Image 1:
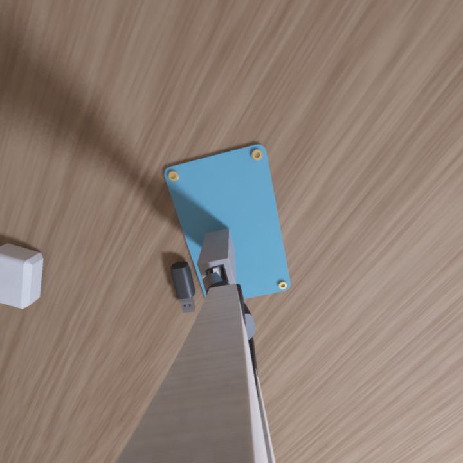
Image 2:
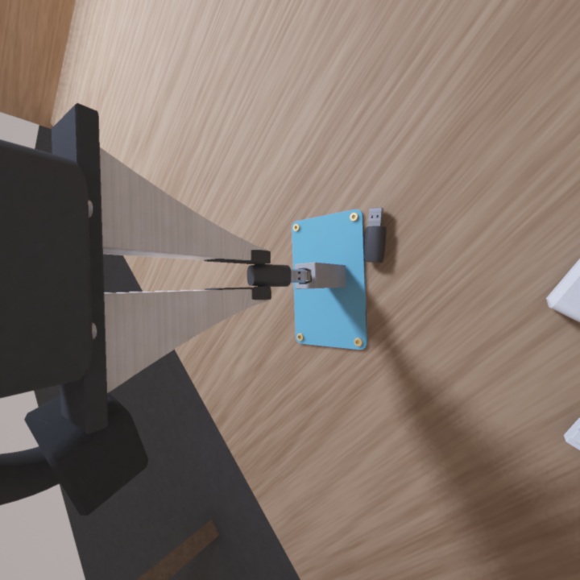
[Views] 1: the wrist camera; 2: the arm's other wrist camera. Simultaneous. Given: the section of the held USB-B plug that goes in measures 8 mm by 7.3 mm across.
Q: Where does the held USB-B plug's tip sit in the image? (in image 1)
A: (210, 281)
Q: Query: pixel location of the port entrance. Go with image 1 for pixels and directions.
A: (216, 275)
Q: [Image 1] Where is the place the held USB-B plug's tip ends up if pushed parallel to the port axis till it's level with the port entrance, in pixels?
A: (211, 276)
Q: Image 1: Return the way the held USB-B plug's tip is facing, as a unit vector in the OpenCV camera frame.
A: [-0.37, -0.25, 0.90]
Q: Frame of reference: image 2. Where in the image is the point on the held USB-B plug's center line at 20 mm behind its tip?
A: (274, 275)
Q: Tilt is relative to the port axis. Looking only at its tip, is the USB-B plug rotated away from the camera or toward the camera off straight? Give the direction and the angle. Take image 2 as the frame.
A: Toward the camera, 22°
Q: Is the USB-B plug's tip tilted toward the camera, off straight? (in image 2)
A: Yes.
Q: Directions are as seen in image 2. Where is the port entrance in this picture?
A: (305, 276)
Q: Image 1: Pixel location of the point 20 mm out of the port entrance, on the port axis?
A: (213, 301)
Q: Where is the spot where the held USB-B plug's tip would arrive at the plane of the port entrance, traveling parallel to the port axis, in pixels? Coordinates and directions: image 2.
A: (308, 276)
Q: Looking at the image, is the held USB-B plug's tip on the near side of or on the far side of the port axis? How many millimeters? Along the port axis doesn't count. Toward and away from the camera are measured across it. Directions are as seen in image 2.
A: 2 mm to the near side
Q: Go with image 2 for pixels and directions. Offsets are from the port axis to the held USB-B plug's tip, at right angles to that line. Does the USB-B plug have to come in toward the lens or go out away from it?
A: out
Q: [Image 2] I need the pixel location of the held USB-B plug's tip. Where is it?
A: (303, 276)
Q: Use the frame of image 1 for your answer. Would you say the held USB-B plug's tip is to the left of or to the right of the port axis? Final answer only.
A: Left
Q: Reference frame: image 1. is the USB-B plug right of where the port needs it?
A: no
